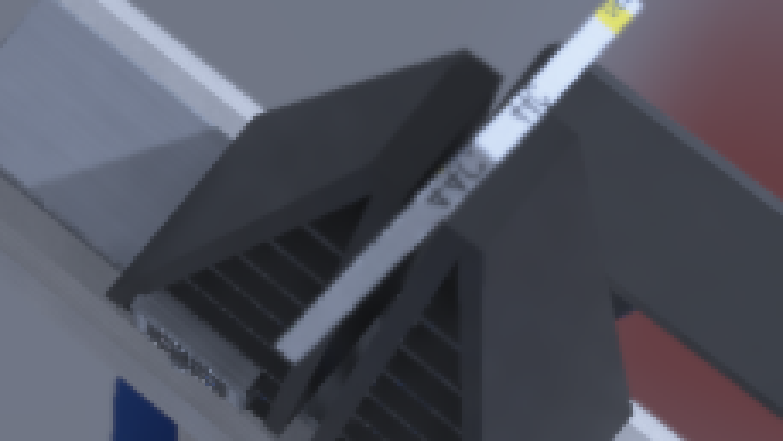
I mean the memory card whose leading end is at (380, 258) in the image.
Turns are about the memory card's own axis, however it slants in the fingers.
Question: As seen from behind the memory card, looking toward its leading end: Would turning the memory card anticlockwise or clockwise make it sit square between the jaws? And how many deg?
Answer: Clockwise, 6°
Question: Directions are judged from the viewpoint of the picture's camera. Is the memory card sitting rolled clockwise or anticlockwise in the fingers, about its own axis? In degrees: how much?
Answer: Clockwise, 6°
